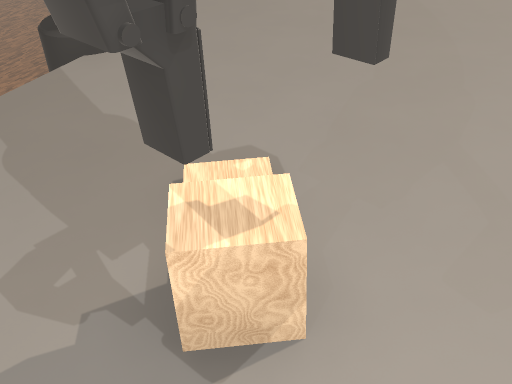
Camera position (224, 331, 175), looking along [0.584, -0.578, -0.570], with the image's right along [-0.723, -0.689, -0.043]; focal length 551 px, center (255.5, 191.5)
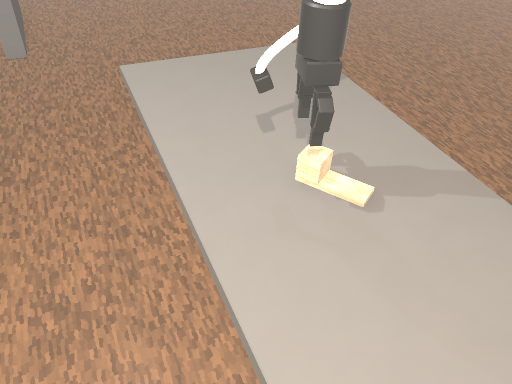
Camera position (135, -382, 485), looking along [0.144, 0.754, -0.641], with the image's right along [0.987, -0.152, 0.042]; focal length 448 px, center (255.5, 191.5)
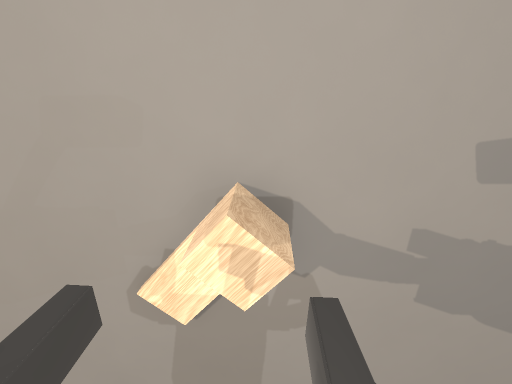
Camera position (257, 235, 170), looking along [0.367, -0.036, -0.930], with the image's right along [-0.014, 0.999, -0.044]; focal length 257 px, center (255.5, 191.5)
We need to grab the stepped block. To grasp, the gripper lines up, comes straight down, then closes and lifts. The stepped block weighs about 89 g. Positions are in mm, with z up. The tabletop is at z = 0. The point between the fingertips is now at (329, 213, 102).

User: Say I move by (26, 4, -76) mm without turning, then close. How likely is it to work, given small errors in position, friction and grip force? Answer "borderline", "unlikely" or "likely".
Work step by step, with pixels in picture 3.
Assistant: Open fingertips: (182, 247) and (294, 252)
Their height above the table: 26 mm
Way in: clear.
The fingers overlap it by 26 mm from their tips.
Width at the pads: 64 mm
Once gripped, the pads press on it head-on.
Weight: about 89 g
Center of mass: (226, 252), 13 mm horizontally from the middle of where it's gripped
The pads can hold that.
Answer: likely
